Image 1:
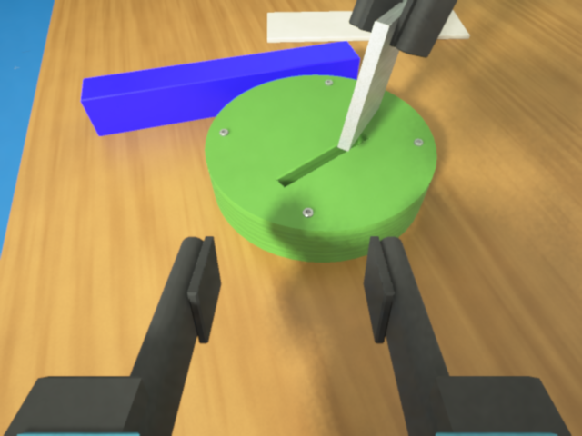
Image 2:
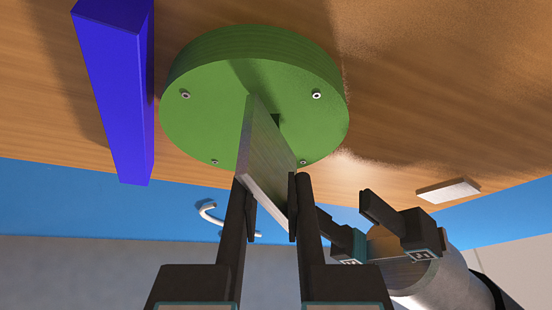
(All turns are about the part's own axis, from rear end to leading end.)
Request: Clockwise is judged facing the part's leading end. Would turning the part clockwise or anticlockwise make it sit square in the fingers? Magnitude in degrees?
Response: Anticlockwise, 26°

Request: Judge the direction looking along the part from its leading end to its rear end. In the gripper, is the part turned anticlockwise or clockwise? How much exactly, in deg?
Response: Clockwise, 26°

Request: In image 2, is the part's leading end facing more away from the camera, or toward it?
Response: Away

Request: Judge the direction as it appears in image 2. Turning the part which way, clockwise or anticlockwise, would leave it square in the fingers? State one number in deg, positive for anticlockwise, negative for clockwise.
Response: -26

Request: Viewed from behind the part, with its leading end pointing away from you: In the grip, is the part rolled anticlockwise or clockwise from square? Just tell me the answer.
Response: Anticlockwise
